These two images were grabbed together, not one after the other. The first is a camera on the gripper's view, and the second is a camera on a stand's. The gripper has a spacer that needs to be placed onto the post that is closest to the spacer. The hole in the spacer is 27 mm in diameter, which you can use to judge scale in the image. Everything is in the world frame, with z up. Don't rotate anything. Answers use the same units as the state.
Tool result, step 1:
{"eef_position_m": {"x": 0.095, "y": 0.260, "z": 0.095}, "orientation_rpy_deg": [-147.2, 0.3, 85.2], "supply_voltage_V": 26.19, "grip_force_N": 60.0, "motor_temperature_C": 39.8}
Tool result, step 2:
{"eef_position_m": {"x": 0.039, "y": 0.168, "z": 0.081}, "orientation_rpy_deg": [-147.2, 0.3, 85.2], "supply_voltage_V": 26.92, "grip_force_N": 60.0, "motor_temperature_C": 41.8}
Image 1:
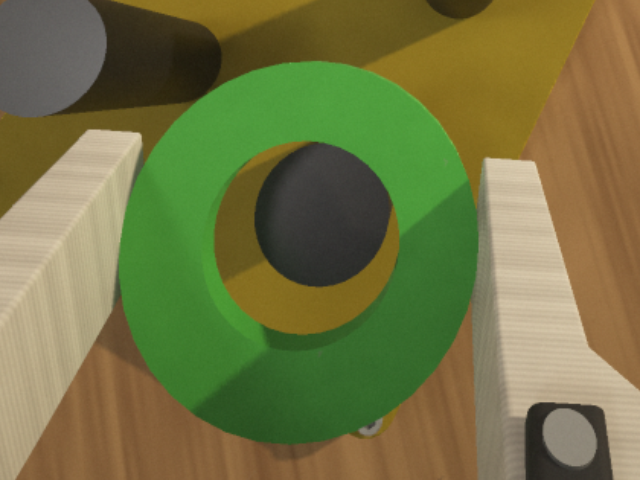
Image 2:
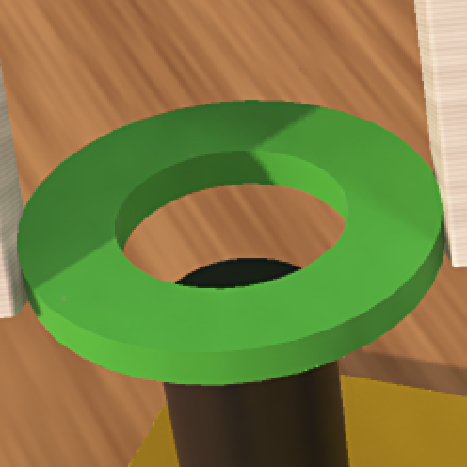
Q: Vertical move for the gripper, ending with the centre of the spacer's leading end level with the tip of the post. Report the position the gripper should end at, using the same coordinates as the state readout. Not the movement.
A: {"x": 0.039, "y": 0.168, "z": 0.072}
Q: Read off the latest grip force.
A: 60.0 N
